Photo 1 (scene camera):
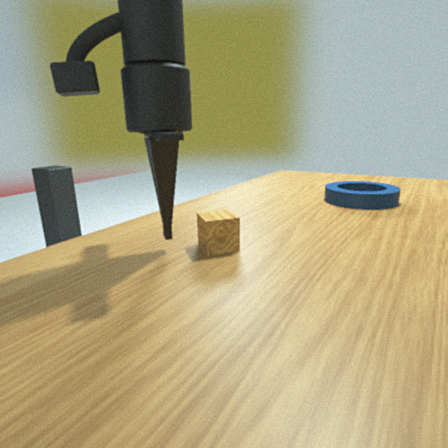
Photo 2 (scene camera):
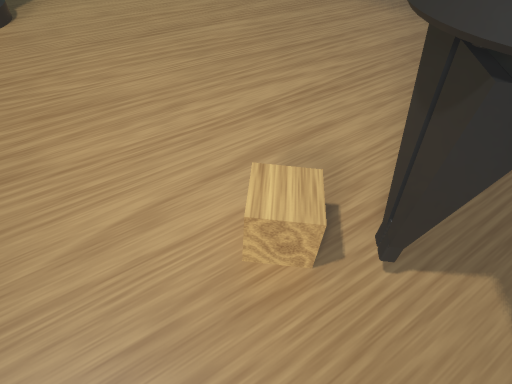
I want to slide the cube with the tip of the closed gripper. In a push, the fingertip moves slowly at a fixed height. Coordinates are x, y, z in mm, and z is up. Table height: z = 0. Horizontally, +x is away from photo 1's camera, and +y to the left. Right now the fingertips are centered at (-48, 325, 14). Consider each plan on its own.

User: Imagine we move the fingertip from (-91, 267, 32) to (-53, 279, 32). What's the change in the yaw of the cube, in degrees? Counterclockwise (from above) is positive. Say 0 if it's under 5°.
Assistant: -22

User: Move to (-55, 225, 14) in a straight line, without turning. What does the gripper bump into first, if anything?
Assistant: The cube

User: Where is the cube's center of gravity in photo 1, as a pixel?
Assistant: (218, 231)
